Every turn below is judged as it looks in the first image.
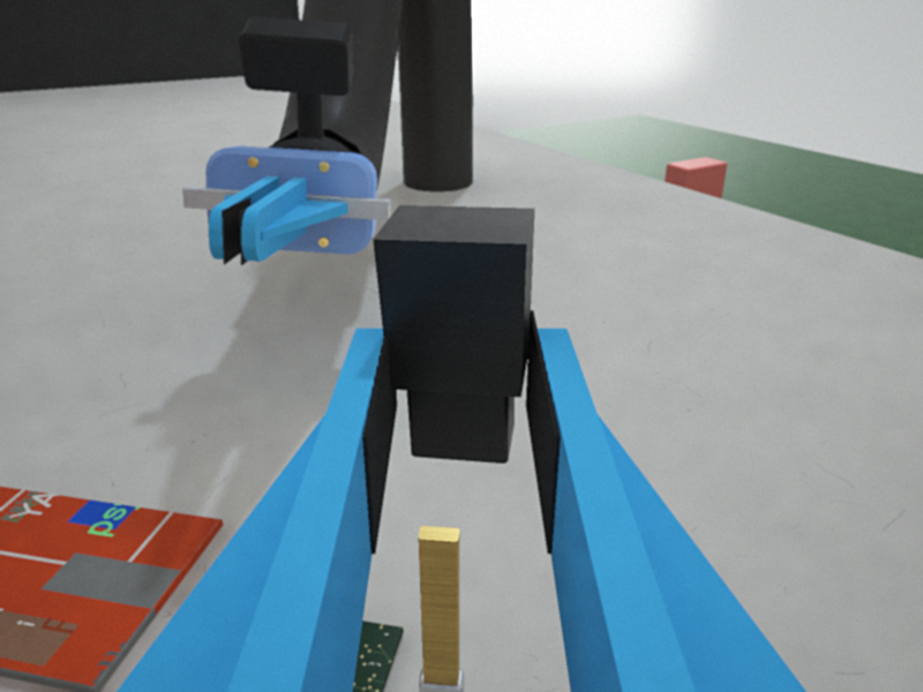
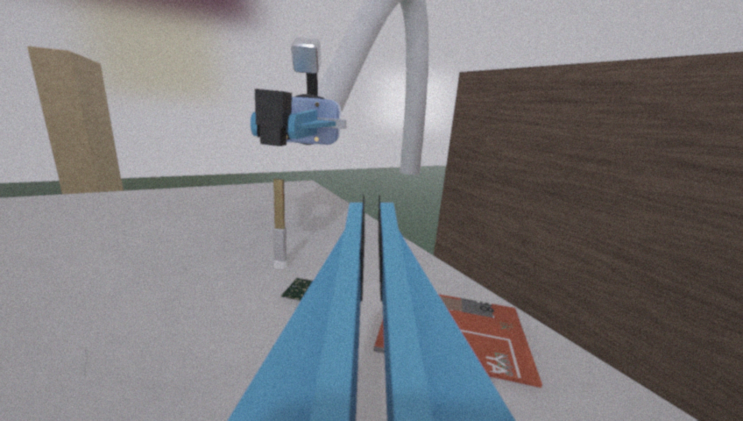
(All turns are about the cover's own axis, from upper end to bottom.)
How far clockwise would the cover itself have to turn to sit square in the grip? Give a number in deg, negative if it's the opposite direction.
-9
